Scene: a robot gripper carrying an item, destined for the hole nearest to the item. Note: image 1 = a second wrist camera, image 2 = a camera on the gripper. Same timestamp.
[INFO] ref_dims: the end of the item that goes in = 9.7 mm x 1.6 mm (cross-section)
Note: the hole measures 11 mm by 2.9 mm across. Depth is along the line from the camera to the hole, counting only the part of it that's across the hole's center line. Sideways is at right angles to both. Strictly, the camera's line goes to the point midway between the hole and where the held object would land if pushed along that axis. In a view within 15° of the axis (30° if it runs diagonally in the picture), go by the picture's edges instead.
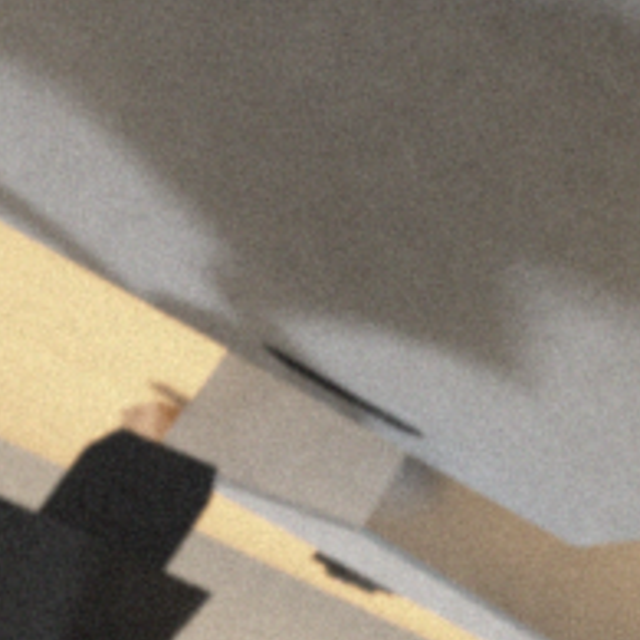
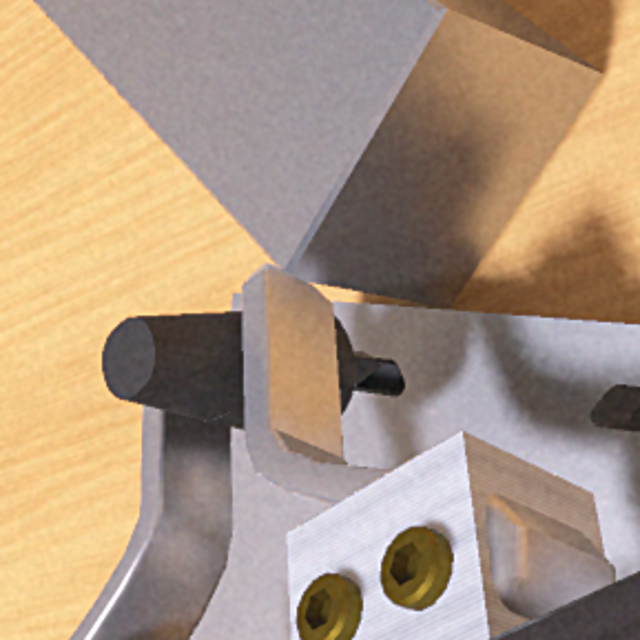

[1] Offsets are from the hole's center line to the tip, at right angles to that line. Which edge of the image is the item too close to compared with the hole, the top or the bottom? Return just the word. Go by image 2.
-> bottom
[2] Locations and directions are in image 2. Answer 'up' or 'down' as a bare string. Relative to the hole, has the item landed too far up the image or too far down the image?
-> down
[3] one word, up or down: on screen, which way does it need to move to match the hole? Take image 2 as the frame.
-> up
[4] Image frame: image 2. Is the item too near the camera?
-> Yes
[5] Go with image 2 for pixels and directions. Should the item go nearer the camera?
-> No
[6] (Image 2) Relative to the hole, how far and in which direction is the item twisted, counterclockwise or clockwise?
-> It's twisted 36° counterclockwise.
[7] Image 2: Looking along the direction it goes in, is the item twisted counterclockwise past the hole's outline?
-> Yes.
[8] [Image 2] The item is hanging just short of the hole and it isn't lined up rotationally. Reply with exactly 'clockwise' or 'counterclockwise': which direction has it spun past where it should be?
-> counterclockwise
